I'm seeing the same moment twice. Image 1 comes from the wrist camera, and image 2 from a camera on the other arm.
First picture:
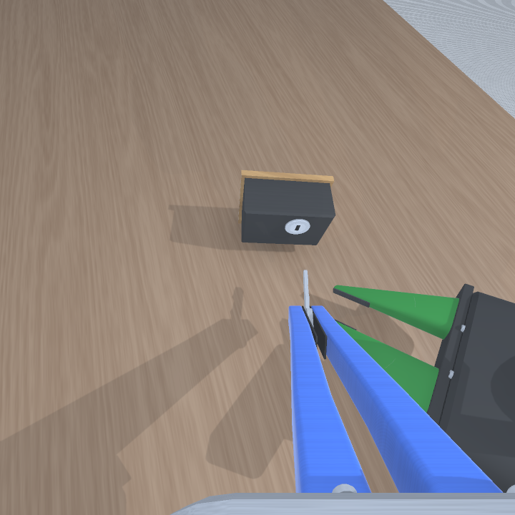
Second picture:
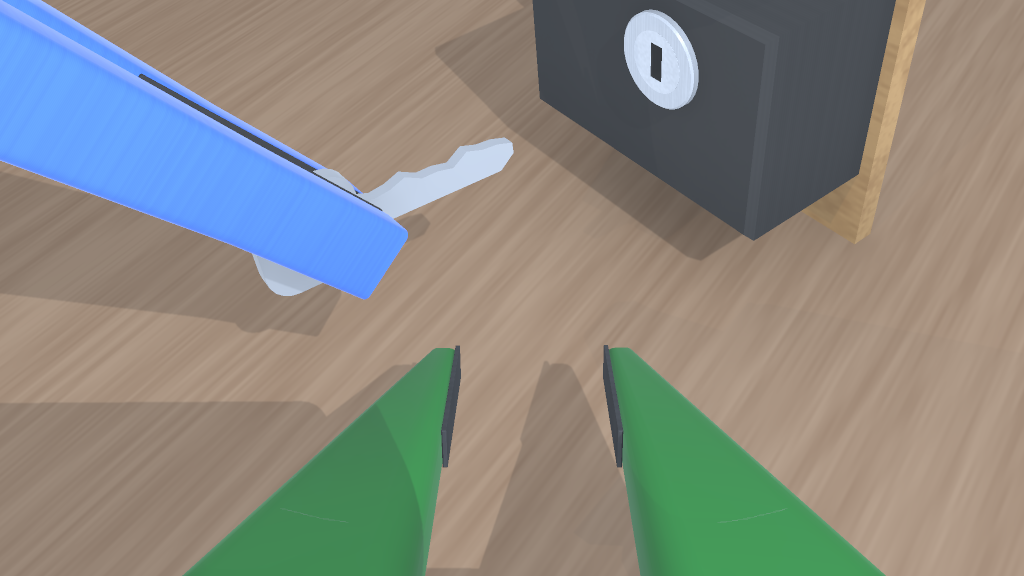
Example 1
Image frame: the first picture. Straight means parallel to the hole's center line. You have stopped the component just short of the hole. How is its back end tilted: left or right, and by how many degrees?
Left, 2.9°

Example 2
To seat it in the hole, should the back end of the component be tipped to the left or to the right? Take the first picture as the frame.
right

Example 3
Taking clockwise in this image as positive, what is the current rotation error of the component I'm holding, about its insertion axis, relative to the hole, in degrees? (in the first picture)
-6.1°

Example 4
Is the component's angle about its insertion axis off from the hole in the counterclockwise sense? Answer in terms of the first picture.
Yes.

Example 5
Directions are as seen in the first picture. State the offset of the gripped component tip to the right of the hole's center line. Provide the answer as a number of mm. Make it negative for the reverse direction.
2.6

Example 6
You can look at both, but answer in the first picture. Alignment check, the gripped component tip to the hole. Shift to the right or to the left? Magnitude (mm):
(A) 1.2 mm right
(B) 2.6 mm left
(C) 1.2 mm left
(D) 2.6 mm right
B

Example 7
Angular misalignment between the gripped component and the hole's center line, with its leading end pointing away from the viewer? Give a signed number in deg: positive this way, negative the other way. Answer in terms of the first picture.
2.3
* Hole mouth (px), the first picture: (297, 227)
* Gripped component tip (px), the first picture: (305, 270)
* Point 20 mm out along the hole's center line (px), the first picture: (299, 249)
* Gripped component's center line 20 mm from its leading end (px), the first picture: (306, 296)
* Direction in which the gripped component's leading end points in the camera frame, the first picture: [0.04, -0.88, 0.47]
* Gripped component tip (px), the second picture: (509, 145)
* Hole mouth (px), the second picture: (656, 62)
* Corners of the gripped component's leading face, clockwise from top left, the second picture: (504, 137), (512, 142), (513, 152), (506, 147)
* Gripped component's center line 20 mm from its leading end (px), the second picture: (411, 187)
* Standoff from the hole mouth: 37.8 mm
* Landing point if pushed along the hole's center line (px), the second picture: (665, 65)
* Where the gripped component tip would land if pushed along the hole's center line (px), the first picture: (300, 227)

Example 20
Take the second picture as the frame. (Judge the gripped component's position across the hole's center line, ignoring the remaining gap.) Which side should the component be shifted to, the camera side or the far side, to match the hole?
The far side, 2.2 mm.
